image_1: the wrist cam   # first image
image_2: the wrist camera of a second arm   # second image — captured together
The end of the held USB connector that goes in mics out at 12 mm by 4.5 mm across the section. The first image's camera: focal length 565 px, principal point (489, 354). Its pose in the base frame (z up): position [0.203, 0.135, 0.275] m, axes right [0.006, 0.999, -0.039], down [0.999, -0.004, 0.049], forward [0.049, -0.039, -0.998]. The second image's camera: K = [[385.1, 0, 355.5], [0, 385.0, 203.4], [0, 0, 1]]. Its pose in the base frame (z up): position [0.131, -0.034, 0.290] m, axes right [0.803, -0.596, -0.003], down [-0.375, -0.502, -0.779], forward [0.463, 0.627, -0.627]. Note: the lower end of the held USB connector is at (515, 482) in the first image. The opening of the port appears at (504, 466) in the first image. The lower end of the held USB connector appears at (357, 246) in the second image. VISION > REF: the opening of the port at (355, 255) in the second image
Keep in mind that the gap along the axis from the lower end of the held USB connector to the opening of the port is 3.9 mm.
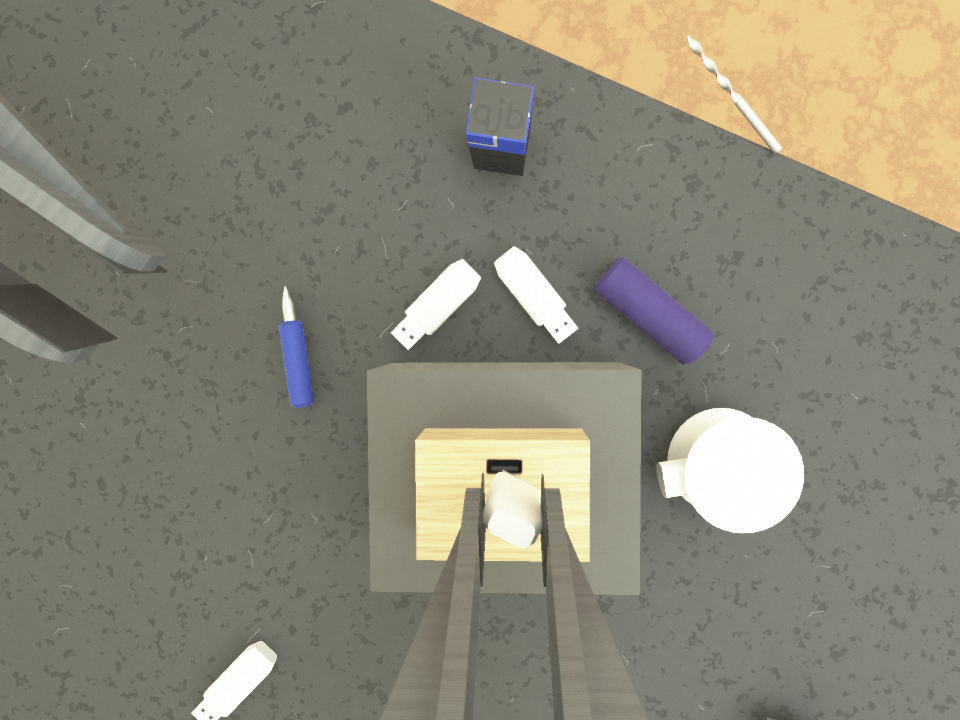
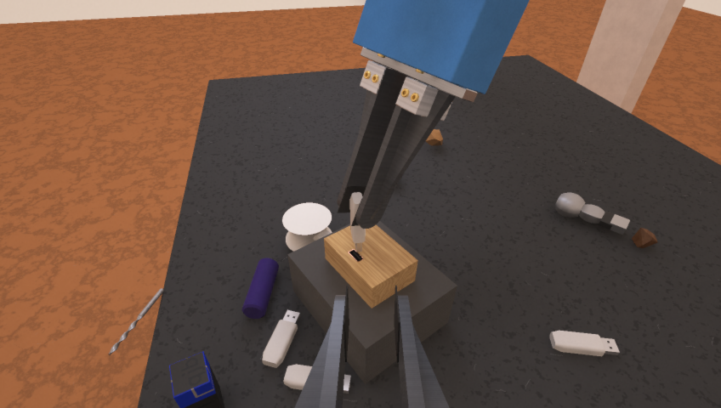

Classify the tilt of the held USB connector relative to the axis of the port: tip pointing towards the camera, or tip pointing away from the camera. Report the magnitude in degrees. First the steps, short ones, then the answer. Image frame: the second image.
If it were straight, the held USB connector would be seen about 45° from end-on
It's seen about 43° from end-on
Its back end leans 45 - 43 = 2° towards the camera, so its tip points away from the camera
=> away, 2 degrees
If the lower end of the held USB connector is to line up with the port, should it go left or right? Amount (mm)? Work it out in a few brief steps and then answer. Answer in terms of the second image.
Tip at (357, 246), port at (355, 255)
Gap along the axis ≈ 3.9 mm
Pushed straight in, it lands at (357, 249)
Its miss has a component of 2.0 px right
Scale that way ≈ 1.29 px/mm
Offset = 2.0 / 1.29 = 1.6 mm
=> left, 1.6 mm
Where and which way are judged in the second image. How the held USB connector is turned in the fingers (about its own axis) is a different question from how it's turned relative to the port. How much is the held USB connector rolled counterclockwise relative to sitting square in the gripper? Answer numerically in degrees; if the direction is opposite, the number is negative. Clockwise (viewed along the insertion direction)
-26
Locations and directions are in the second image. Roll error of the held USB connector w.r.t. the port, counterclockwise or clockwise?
clockwise
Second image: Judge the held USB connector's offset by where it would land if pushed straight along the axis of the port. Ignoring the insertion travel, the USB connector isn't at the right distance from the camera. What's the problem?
It's too far from the camera.
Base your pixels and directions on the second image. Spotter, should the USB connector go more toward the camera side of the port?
Yes
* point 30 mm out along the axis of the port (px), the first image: (503, 490)
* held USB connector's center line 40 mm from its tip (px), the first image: (512, 518)
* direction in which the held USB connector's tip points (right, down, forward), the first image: [0.07, -0.03, 1.00]
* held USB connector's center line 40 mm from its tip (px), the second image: (357, 207)
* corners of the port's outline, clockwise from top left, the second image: (348, 252), (353, 249), (363, 258), (358, 261)
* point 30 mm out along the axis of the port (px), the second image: (355, 226)
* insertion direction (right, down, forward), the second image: [0.00, 0.78, 0.63]
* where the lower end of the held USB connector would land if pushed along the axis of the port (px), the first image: (515, 479)
